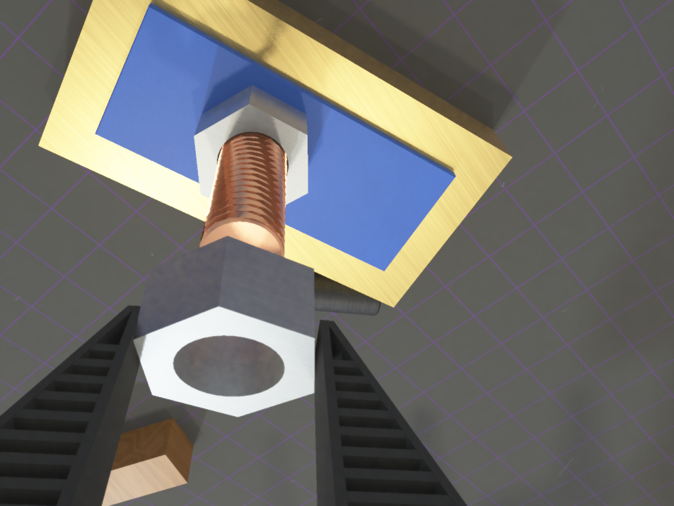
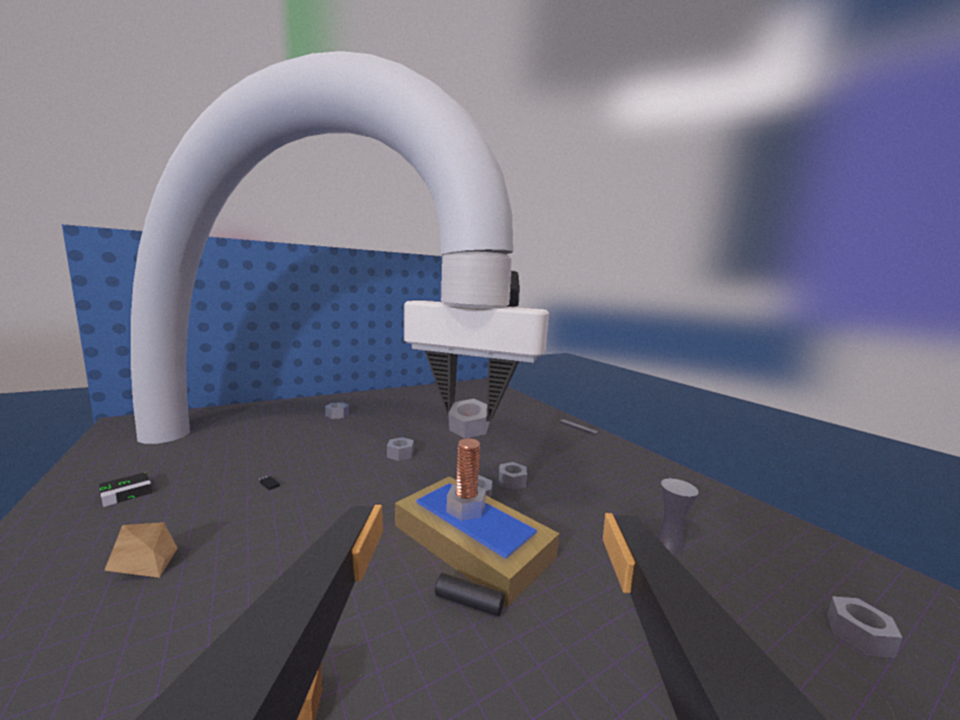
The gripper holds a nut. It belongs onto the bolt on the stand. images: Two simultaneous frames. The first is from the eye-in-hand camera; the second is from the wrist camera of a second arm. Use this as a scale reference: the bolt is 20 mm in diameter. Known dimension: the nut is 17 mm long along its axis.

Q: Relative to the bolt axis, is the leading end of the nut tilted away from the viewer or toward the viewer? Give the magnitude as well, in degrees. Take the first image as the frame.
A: 14 degrees toward
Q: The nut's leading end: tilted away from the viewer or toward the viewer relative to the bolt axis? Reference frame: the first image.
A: toward
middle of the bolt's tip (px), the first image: [241, 256]
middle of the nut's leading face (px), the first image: [236, 297]
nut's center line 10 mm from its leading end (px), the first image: [232, 337]
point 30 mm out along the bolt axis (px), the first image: [230, 343]
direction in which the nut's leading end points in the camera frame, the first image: [-0.03, -0.73, 0.69]
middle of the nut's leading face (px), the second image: [469, 426]
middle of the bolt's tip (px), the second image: [469, 442]
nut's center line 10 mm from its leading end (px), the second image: [469, 416]
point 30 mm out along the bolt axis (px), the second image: [470, 410]
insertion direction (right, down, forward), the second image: [-0.05, 0.98, 0.20]
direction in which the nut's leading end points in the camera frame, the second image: [0.02, 0.90, 0.43]
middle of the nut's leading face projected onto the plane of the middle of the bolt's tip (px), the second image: [469, 442]
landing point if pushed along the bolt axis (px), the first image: [241, 256]
